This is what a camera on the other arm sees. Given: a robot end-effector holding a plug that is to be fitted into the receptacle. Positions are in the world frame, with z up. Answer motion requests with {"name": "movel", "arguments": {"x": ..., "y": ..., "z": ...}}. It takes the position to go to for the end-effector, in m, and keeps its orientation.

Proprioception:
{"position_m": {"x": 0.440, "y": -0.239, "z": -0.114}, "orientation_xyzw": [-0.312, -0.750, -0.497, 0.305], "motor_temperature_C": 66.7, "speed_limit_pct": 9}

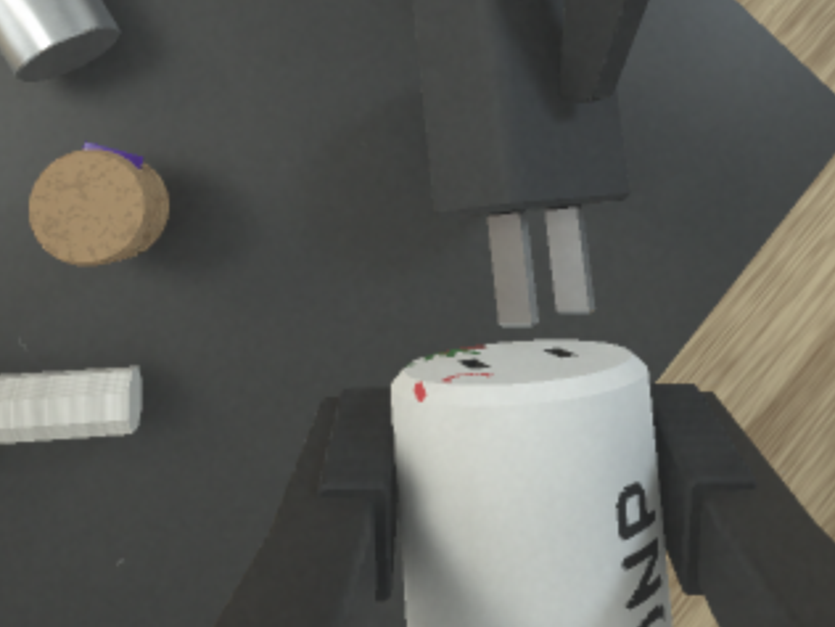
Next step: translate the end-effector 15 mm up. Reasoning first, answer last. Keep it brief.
Now at {"x": 0.440, "y": -0.239, "z": -0.114}
Move by {"x": 0.000, "y": 0.000, "z": 0.015}
x: 0.440 + 0.000 = 0.440
y: -0.239 + 0.000 = -0.239
z: -0.114 + 0.015 = -0.099
So: {"name": "movel", "arguments": {"x": 0.440, "y": -0.239, "z": -0.099}}

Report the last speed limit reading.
9%
